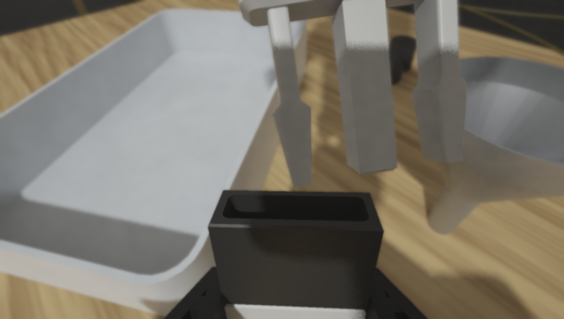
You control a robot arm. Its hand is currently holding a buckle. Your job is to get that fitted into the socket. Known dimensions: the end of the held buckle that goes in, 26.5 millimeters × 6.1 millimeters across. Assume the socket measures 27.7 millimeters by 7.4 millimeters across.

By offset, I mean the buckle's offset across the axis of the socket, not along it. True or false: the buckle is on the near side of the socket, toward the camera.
True

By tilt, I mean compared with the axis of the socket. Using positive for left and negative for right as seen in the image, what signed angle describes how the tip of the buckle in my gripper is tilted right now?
-10.8°

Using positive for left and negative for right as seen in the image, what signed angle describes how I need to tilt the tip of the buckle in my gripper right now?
10.8°

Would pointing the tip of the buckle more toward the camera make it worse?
Yes

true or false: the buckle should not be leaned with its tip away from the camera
false

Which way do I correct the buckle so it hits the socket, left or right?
left
